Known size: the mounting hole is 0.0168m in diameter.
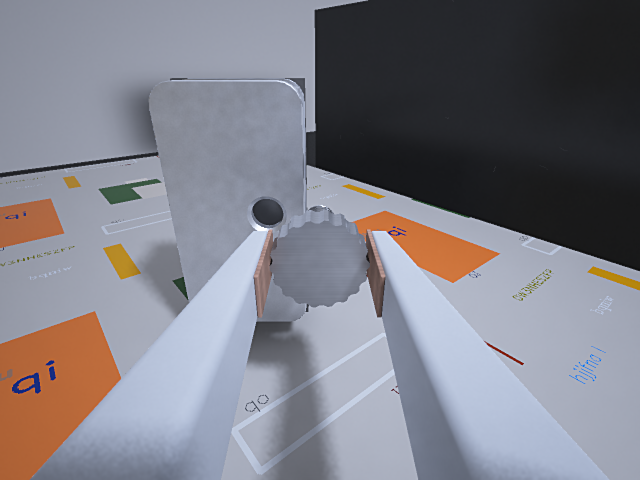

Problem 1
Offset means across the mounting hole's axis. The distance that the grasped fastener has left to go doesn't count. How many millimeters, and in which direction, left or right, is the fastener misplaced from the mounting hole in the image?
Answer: 26.7 mm, right
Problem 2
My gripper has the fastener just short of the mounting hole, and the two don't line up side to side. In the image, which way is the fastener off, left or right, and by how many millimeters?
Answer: Right, 26.7 mm
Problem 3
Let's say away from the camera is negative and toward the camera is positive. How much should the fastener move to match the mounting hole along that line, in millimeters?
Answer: -6.8 mm
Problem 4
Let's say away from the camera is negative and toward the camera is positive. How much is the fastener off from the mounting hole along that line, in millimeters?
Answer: +6.8 mm
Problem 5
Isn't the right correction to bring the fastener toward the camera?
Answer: No
